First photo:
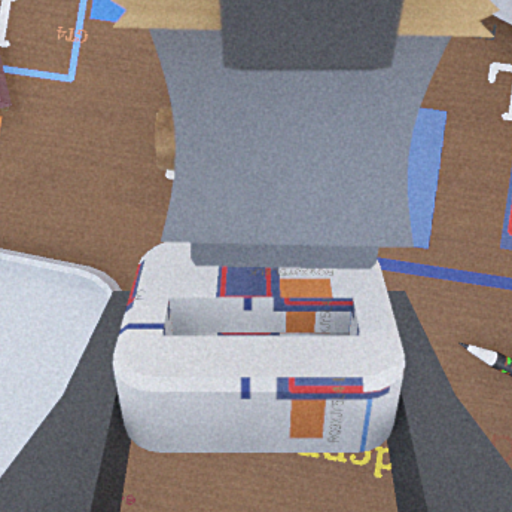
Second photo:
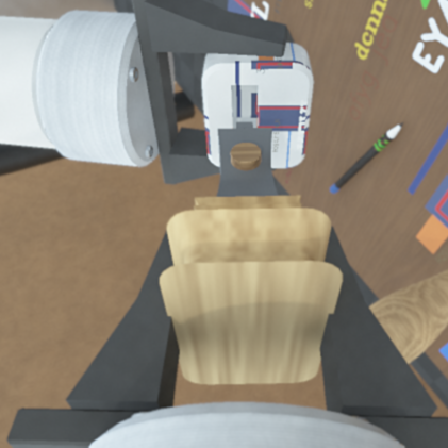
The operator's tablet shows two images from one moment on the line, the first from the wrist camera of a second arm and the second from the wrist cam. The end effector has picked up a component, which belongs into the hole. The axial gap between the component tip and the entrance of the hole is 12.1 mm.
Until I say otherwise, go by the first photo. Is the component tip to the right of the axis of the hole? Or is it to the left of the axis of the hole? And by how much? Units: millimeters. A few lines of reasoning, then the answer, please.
Tip at (282, 258), hole at (261, 315)
Gap along the axis ≈ 12.1 mm
Pushed straight in, it lands at (281, 316)
Its miss has a component of 20.1 px right
Scale that way ≈ 6.04 px/mm
Offset = 20.1 / 6.04 = 3.3 mm
Final answer: 3.3 mm right
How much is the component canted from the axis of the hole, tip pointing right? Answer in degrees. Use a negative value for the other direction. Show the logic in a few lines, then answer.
Tip at (282, 258)
20 mm back along its center line: (289, 140)
If it were straight, that would be at (285, 142)
The difference has a component of 3.7 px right
At about 7.3 px/mm, that's 3.7 / 7.3 = 0.5 mm
Its back end leans asin(0.5 / 20) = 1° that way, so its tip points left
Final answer: -1
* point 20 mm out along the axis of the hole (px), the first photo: (261, 215)
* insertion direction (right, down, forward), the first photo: [0.00, 0.84, 0.54]
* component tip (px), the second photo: (244, 152)
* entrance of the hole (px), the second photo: (244, 123)
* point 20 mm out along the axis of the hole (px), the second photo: (244, 160)
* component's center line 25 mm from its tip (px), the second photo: (246, 208)
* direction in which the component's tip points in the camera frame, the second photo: [-0.01, -0.67, 0.74]
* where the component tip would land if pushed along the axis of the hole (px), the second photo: (244, 131)
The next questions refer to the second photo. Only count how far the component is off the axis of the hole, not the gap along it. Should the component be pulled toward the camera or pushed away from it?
pulled
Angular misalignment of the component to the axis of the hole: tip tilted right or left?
left
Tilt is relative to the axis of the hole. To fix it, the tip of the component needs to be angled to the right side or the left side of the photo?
It needs to be angled to the right side.
